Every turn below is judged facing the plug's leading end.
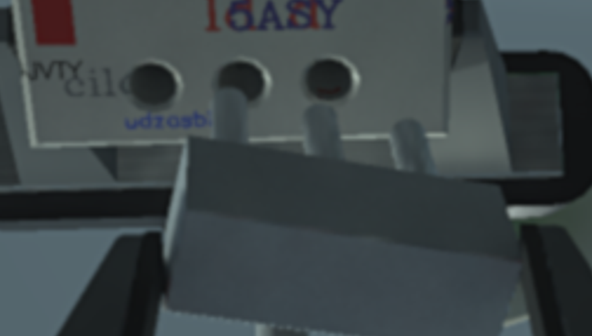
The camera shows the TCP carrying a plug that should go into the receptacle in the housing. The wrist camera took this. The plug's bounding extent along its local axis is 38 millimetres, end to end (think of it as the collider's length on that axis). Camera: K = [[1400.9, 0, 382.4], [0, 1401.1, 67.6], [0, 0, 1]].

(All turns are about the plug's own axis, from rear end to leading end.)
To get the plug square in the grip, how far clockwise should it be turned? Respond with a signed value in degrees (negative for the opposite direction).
14
